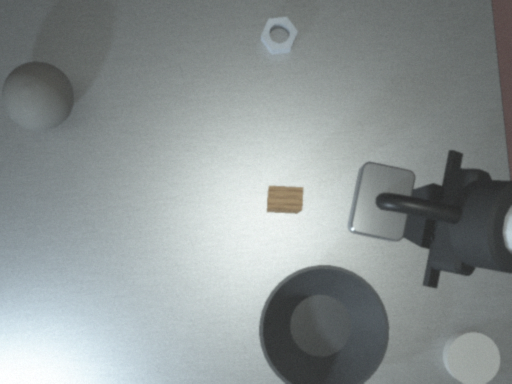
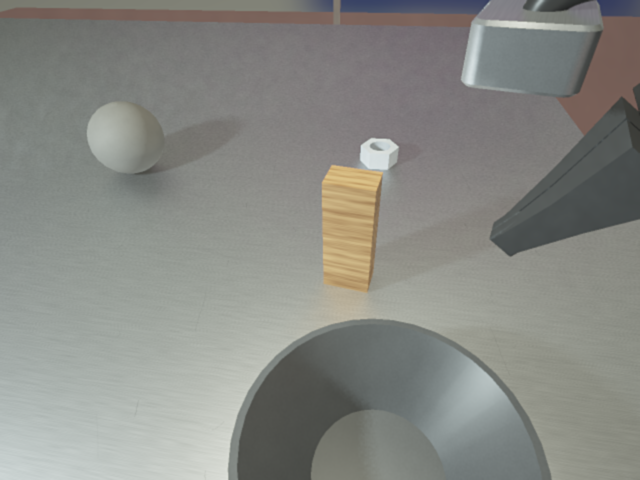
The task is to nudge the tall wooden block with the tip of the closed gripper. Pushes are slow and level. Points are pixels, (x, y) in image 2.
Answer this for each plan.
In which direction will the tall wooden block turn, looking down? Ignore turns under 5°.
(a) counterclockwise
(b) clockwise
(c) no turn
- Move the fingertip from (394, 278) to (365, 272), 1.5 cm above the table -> b
